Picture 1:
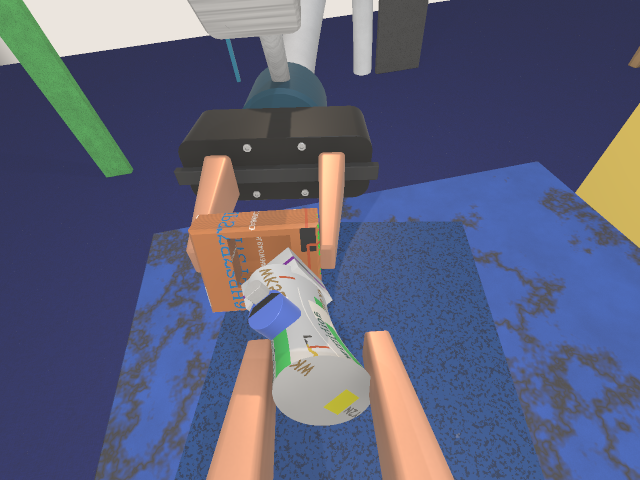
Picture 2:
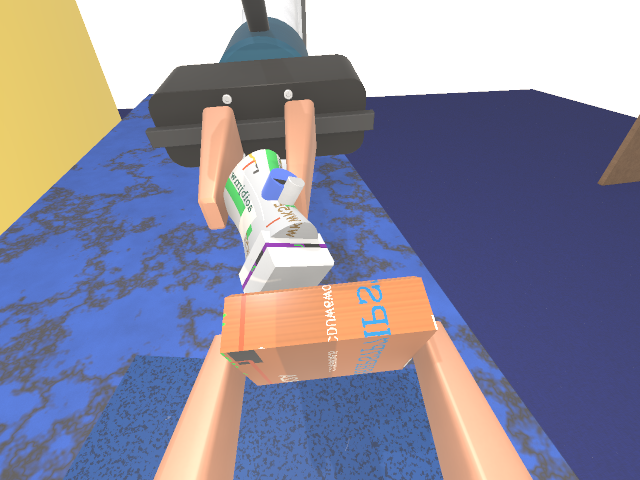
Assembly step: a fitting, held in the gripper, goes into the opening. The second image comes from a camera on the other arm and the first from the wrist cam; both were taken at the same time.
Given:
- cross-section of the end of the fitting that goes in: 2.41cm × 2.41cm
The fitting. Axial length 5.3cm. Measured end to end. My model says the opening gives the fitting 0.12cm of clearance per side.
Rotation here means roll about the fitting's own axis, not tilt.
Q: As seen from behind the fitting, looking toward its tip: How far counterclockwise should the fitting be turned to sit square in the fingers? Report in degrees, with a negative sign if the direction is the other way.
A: -31.9
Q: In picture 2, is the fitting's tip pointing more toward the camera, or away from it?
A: Toward
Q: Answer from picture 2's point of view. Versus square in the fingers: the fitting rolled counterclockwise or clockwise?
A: Clockwise
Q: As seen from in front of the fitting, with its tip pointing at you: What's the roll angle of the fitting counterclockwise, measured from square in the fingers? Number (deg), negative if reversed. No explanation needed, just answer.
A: -31.9
